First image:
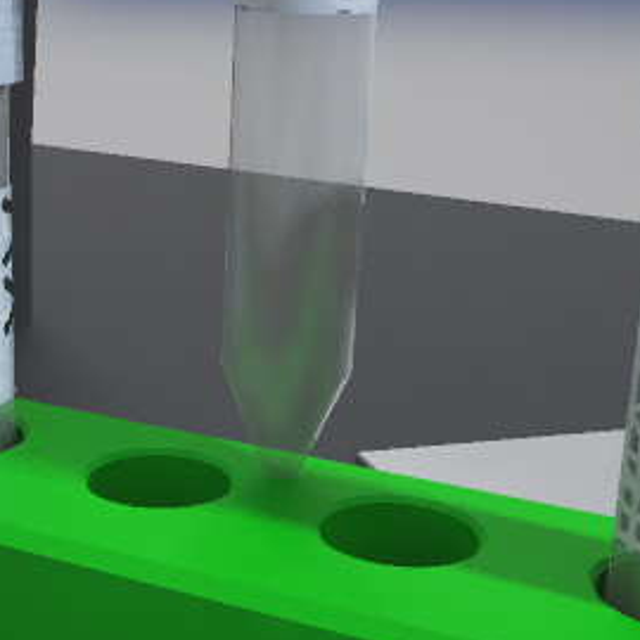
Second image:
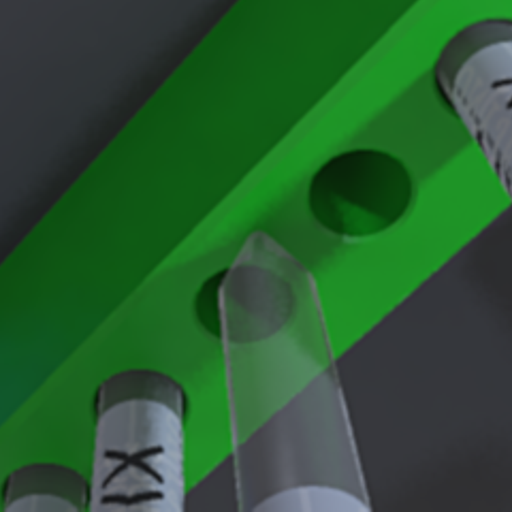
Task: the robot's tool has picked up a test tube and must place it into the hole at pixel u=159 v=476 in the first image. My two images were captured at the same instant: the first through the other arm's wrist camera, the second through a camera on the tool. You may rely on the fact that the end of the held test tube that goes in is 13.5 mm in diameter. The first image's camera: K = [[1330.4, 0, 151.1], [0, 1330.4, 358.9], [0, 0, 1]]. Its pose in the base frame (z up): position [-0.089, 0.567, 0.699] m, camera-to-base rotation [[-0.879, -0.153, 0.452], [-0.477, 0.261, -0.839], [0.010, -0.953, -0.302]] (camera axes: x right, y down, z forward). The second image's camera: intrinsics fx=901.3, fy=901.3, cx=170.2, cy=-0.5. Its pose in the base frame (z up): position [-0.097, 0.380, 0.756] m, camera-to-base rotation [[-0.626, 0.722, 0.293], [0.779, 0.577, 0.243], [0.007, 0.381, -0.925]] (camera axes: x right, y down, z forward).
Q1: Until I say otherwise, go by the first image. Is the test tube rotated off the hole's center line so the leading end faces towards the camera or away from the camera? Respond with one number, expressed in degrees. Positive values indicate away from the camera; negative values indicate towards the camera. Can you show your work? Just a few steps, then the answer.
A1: Leading end at (280, 473)
30 mm back along its center line: (295, 195)
If it were straight, that would be at (292, 195)
The difference has a component of 0.3 px towards the camera
At about 1.89 px/mm, that's 0.3 / 1.89 = 0.2 mm
Its back end leans asin(0.2 / 30) = 0° that way
=> 0
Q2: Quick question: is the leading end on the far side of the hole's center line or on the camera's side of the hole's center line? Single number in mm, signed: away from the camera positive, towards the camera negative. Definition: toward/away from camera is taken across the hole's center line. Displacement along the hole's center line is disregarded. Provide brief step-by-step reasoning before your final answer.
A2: The first image: leading end at (280, 473), hole at (159, 476)
The second image: leading end at (258, 240), hole at (244, 307)
Let g be the gap along the axis, d the offset away from the first image's camera, and s the offset to the right in the first image
s ≈ 12.9 mm
In the first image it looks 0.4 mm out along the axis: 0.92 g + 0.38 d - 0.02 s = 0.4
In the second image it looks 3.3 mm across the axis (right is positive): -0.93 d + 0.36 s = 3.3
Solving: g = 0.1 mm, d = 1.4 mm
=> 1.4
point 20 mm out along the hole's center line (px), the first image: (161, 294)
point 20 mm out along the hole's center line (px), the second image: (256, 410)
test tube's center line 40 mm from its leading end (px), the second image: (296, 467)
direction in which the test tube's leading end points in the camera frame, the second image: [-0.01, -0.37, 0.93]
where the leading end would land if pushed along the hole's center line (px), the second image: (258, 240)
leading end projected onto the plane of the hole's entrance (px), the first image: (280, 475)
